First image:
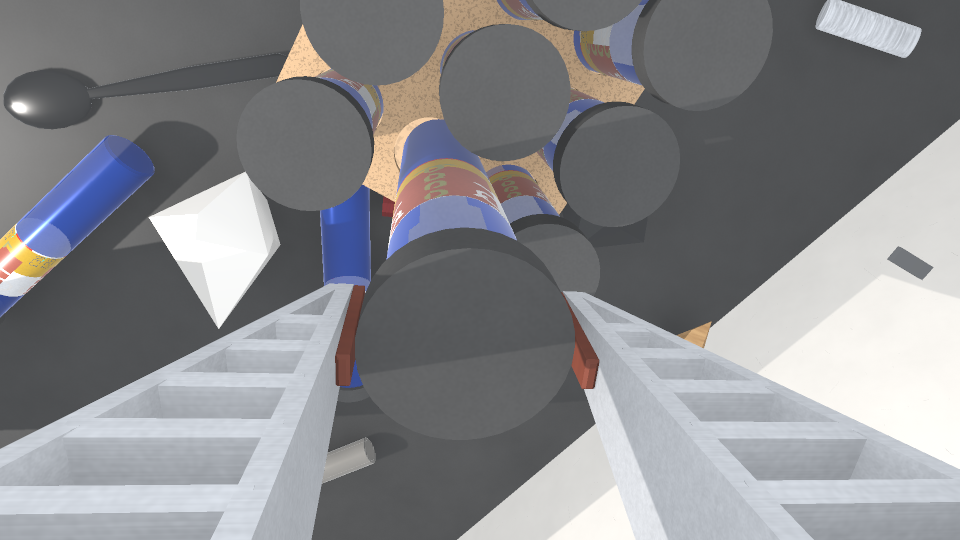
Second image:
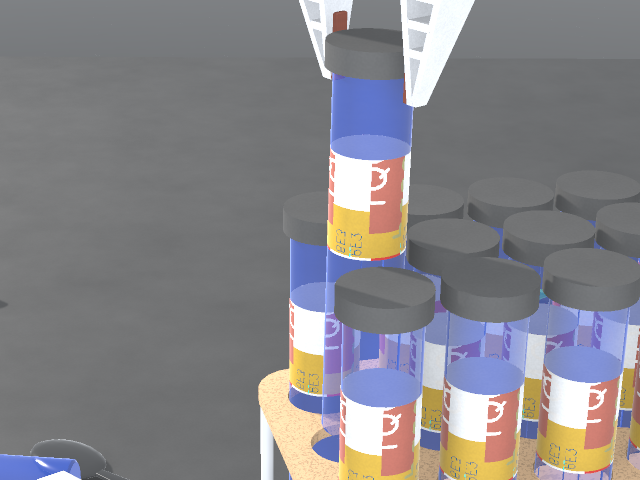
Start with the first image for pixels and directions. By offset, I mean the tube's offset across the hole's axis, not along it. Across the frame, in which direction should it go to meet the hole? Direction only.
left

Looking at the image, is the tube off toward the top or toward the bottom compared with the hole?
It's off toward the top of the image.

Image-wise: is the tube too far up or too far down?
Too far up

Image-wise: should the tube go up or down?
Down
